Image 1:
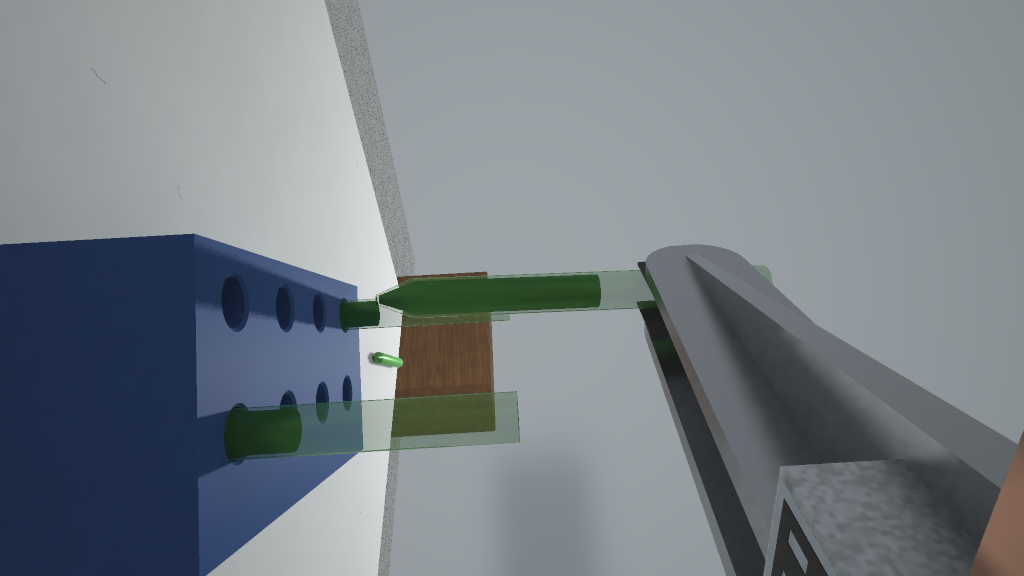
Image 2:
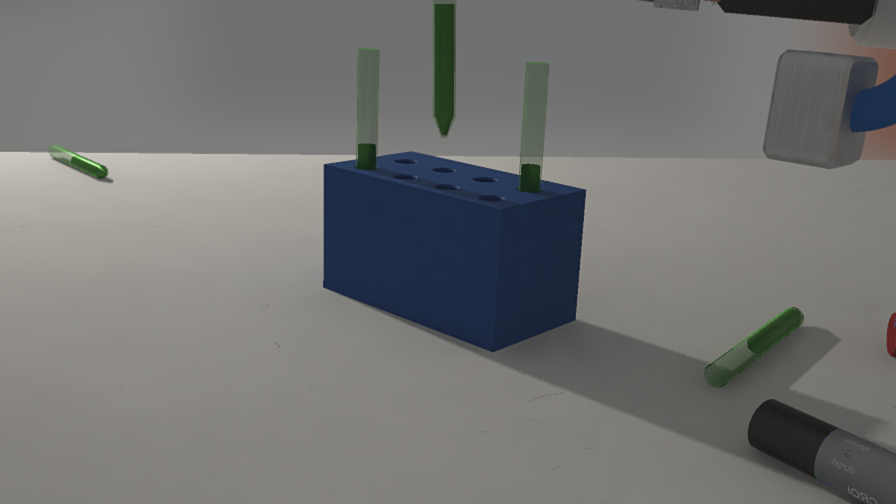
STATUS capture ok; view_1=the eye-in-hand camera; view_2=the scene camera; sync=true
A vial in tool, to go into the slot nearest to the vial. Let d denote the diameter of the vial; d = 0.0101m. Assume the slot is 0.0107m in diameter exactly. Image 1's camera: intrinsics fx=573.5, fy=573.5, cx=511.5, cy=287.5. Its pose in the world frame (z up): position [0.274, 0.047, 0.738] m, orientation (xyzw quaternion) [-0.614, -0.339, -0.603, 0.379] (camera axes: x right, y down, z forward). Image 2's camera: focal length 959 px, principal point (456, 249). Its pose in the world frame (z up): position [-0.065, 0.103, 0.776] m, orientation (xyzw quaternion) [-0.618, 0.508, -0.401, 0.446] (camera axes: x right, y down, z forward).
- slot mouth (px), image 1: (285, 308)
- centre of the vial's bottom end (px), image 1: (376, 299)
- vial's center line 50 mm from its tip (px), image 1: (572, 291)
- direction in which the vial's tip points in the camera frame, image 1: [-1.00, 0.04, -0.08]
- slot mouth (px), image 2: (446, 187)
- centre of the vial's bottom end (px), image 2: (444, 137)
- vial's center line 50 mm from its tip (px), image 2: (444, 19)
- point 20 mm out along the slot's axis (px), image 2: (448, 142)
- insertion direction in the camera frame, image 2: [-0.04, 0.96, 0.28]
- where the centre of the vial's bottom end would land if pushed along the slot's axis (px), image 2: (442, 186)
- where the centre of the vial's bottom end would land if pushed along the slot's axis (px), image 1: (287, 304)
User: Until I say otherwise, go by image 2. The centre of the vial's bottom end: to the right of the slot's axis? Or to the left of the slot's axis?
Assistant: left
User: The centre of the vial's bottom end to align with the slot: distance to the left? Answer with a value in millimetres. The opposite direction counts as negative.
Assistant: -2
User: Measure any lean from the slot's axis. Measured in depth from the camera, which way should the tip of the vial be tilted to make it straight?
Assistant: Away from the camera
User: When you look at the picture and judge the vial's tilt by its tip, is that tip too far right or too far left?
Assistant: The tip is too far right.
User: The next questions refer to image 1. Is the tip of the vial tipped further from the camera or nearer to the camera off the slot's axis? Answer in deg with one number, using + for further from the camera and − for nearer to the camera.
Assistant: -4
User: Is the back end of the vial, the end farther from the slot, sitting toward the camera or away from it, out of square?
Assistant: Away from it
